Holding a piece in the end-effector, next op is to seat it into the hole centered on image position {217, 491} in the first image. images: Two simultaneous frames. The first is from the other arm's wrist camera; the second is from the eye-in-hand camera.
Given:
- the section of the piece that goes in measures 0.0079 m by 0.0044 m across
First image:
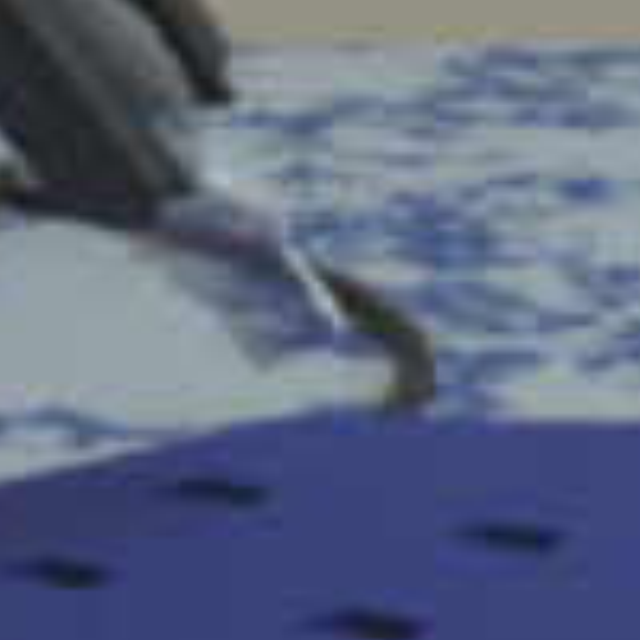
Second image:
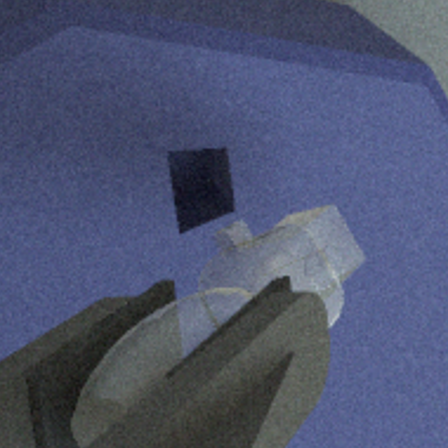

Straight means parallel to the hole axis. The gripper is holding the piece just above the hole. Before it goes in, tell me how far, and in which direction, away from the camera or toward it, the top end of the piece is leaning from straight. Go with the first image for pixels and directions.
29.9 degrees, toward the camera
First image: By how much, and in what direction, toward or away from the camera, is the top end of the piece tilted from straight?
29.9° toward the camera
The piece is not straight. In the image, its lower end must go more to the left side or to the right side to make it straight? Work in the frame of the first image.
left
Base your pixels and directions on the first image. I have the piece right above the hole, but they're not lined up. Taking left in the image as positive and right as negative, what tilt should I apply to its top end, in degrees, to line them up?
-28.2°
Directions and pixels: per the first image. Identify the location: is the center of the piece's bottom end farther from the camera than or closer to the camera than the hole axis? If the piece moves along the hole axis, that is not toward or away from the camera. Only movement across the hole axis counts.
farther
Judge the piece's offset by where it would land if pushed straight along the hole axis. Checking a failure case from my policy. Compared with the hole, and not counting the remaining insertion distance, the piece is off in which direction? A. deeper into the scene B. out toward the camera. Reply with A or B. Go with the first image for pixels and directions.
A
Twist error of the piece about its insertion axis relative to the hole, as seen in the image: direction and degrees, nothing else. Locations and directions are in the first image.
counterclockwise 23.5°
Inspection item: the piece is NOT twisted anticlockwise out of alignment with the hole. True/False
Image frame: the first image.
False
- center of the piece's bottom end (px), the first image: [303, 339]
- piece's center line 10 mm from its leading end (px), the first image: [242, 258]
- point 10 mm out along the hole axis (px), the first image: [215, 369]
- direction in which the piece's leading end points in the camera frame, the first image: [0.45, 0.55, 0.71]
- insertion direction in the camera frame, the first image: [0.00, 0.93, 0.36]
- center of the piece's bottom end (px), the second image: [330, 239]
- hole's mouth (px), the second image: [202, 186]
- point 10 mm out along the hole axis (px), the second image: [234, 227]
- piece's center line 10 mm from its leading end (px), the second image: [290, 275]
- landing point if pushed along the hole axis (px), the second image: [291, 195]
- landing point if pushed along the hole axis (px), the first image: [304, 470]
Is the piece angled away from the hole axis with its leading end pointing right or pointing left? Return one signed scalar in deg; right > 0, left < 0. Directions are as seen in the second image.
36.9
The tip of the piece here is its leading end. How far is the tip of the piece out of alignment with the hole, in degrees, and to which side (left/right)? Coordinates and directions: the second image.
36.9 degrees, right
